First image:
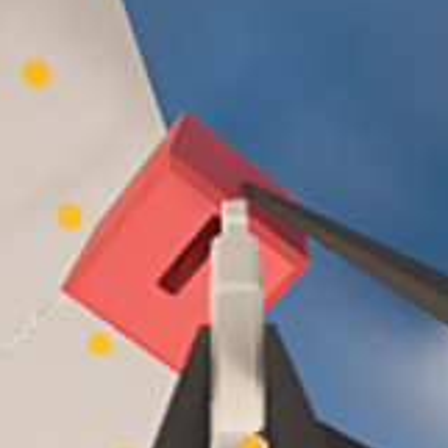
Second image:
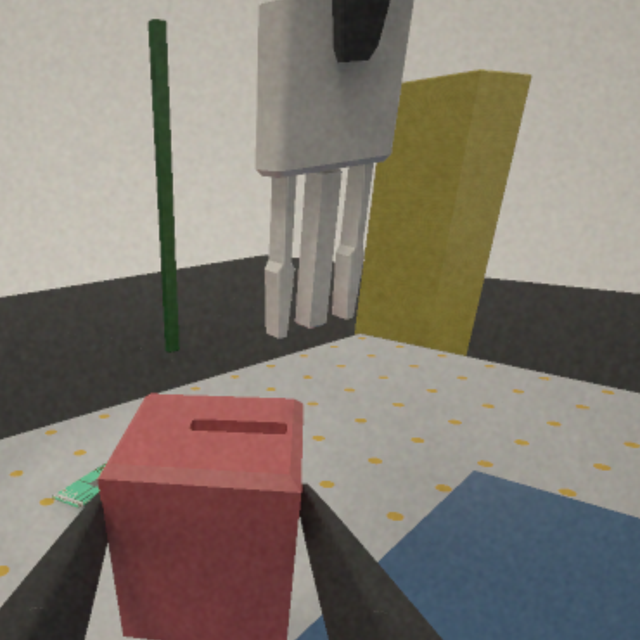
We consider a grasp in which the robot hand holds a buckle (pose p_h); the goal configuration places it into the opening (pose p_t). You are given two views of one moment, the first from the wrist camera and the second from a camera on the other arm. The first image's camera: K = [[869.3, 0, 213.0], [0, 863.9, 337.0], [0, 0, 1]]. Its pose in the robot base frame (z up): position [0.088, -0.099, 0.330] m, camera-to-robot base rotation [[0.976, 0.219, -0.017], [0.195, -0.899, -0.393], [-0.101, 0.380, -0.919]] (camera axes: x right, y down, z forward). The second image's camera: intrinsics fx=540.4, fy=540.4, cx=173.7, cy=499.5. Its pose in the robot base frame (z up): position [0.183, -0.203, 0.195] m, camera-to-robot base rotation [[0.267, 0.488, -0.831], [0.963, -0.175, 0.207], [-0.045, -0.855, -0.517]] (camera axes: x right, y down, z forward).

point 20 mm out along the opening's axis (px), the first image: (187, 288)
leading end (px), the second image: (310, 324)
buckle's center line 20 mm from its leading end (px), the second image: (320, 211)
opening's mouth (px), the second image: (237, 426)
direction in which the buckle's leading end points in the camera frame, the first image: [0.02, -0.44, 0.90]
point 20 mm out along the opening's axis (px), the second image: (239, 340)
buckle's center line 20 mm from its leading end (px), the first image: (236, 287)
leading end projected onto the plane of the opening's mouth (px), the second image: (300, 431)
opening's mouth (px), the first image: (193, 256)
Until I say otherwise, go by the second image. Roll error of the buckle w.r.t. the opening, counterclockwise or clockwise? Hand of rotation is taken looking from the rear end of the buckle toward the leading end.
counterclockwise
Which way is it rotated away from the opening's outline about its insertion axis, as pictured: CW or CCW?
CCW
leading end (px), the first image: (235, 247)
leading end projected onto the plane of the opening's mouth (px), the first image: (237, 212)
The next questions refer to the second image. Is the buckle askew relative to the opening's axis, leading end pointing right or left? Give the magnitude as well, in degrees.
0 degrees
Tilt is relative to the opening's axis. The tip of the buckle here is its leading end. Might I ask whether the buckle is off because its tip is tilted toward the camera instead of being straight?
No
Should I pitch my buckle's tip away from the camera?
No.
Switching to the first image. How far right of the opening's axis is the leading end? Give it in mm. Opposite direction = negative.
8.3
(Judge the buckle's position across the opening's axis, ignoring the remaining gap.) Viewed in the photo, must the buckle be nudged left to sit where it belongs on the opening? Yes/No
Yes
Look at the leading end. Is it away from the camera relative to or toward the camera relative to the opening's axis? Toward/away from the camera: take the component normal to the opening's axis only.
toward
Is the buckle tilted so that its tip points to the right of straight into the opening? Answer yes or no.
no
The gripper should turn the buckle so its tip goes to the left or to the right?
So the tip goes to the right.
